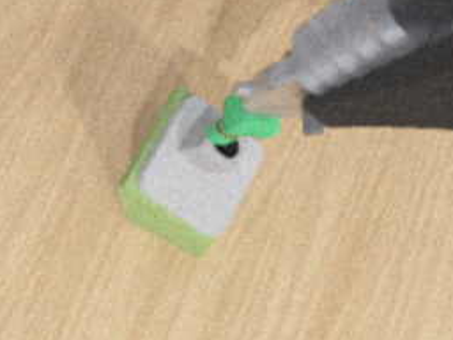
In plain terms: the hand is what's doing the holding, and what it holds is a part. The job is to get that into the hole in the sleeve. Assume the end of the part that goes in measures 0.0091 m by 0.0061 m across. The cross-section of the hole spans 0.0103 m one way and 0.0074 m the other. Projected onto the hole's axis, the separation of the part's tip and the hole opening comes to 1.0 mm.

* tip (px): (217, 135)
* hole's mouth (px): (226, 144)
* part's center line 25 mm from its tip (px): (271, 104)
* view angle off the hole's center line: 40°
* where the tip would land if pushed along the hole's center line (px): (215, 135)
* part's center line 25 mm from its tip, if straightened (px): (282, 124)
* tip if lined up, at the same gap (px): (228, 144)
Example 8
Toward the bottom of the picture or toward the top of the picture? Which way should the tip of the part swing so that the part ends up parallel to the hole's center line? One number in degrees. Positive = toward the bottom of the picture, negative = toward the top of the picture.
-12
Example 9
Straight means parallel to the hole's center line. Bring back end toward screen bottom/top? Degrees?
Toward screen bottom, 12°
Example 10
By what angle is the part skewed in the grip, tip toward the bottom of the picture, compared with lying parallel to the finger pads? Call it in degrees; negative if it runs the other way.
+6
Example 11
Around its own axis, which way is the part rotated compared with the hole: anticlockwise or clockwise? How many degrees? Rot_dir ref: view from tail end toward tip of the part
anticlockwise, 26°
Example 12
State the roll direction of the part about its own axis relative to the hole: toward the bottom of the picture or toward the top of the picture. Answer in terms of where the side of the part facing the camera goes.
down
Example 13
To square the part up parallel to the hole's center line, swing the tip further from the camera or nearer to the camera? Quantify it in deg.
nearer, 5°
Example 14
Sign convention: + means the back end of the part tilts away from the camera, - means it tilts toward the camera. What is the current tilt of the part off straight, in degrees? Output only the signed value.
-5
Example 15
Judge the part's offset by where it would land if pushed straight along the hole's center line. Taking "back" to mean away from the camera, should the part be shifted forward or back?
back
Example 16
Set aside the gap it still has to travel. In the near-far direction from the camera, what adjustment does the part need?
Move it farther from the camera.
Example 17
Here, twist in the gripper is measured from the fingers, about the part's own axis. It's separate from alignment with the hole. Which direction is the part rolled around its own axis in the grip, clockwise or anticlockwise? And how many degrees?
anticlockwise, 26°
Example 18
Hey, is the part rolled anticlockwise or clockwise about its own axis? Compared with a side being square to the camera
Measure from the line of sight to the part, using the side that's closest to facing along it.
clockwise
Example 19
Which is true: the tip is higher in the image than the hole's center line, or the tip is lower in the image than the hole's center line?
higher
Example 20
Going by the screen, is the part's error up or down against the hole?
The error is up on the screen.
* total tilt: 13°
